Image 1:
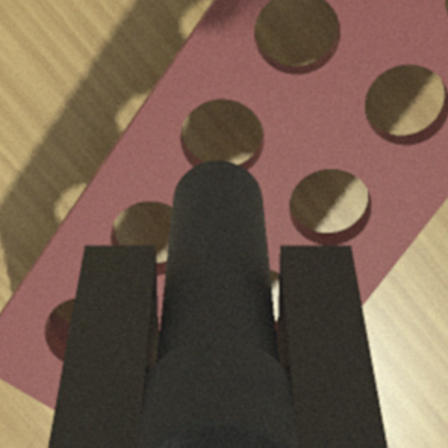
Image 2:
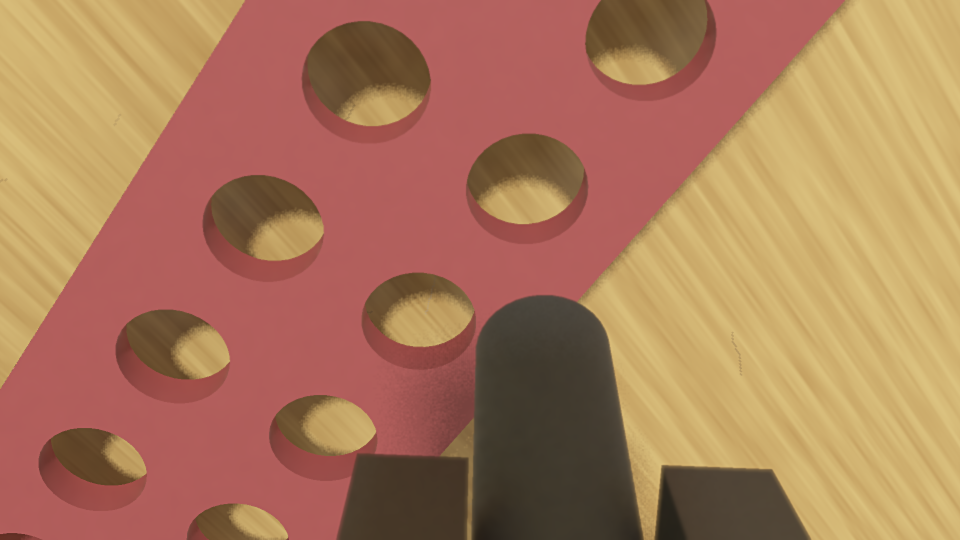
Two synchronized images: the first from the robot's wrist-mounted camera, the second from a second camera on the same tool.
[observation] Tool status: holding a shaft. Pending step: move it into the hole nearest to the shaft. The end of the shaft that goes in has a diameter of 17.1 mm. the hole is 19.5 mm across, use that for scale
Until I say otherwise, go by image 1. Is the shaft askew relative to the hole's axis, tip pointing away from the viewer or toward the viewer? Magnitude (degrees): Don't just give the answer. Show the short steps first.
If it were straight, the shaft would be seen about 23° from end-on
It's seen about 24° from end-on
Its rear end leans 24 - 23 = 1° away from the viewer, so its tip points toward the viewer
Final answer: Toward, 1 deg

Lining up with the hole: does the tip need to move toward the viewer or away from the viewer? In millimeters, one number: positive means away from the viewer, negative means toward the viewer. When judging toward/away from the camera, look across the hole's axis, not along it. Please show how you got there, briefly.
Image 1: tip at (217, 199), hole at (222, 139)
Image 2: tip at (542, 348), hole at (527, 190)
Let g be the gap along the axis, d the offset away from image 1's camera, and s the offset to the right in image 1
s ≈ -0.2 mm
In image 1 it looks 11.6 mm out along the axis: 0.34 g + 0.94 d = 11.6
In image 2 it looks 20.3 mm out along the axis: 0.43 g - 0.88 d - 0.2 s = 20.3
Solving: g = 41.6 mm, d = -2.7 mm
Final answer: 2.7
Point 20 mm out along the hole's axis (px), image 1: (220, 171)
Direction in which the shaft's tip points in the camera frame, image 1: [0.00, -0.27, 0.96]
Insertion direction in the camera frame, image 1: [0.02, -0.25, 0.97]
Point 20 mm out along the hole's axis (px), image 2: (534, 250)
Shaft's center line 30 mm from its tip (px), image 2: (553, 502)
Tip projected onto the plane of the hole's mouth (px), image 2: (526, 205)
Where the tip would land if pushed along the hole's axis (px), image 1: (222, 128)
